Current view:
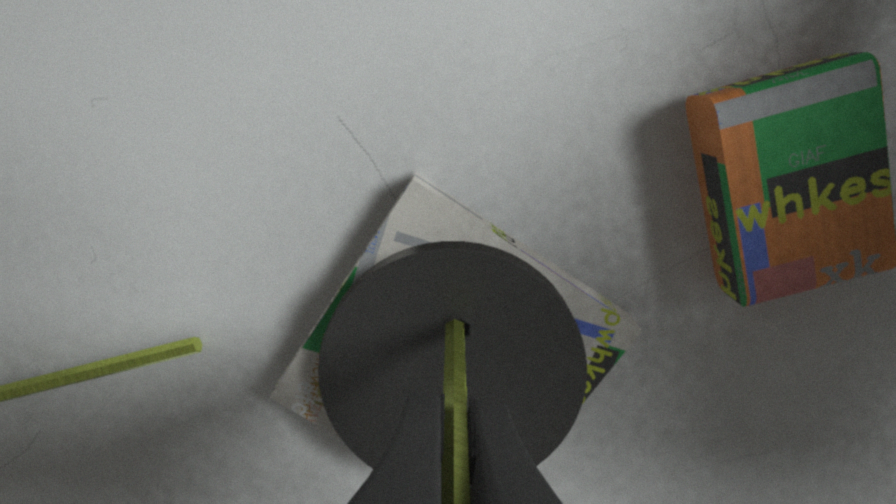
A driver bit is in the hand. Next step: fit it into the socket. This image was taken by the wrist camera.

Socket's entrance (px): [459, 330]
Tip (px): [454, 327]
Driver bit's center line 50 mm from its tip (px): [455, 462]
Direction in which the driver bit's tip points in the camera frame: [0.01, -0.28, 0.96]
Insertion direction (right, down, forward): [0.00, -0.27, 0.96]
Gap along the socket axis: 1.5 mm
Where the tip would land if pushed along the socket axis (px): [454, 324]
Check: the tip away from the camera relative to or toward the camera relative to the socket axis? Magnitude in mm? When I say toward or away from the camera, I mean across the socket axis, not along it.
Toward, 1.3 mm
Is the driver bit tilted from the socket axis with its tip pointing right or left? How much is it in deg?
0°
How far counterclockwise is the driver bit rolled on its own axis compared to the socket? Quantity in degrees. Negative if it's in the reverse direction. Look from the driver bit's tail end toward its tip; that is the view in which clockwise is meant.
+9
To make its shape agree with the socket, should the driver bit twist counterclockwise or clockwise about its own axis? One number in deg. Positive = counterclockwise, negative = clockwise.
-9
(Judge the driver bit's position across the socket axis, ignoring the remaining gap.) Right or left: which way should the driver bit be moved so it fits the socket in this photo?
right
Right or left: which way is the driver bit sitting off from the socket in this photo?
left
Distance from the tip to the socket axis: 1.7 mm
